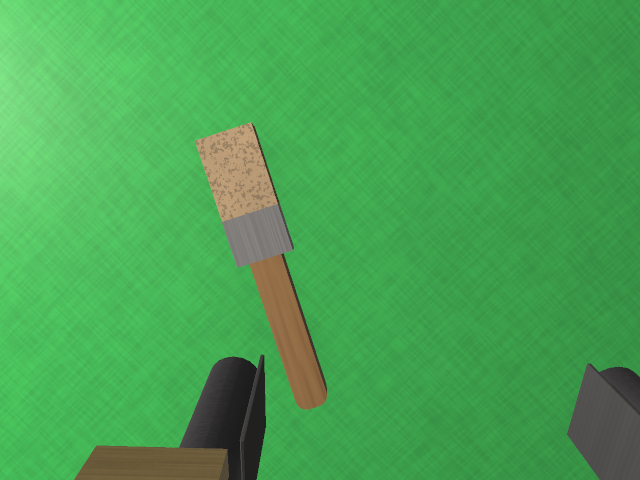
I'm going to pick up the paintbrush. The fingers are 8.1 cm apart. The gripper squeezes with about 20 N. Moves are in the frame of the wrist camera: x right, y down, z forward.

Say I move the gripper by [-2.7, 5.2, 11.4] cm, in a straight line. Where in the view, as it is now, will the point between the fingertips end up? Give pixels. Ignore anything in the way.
[318, 411]

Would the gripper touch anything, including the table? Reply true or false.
false

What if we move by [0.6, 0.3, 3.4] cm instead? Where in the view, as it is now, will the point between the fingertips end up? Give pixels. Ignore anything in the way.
[413, 367]

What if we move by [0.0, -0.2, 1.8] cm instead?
[407, 366]

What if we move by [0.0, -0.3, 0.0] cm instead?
[420, 384]

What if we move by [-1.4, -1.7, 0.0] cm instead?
[367, 330]

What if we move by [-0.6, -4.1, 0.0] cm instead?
[397, 238]

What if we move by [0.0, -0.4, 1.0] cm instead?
[412, 369]
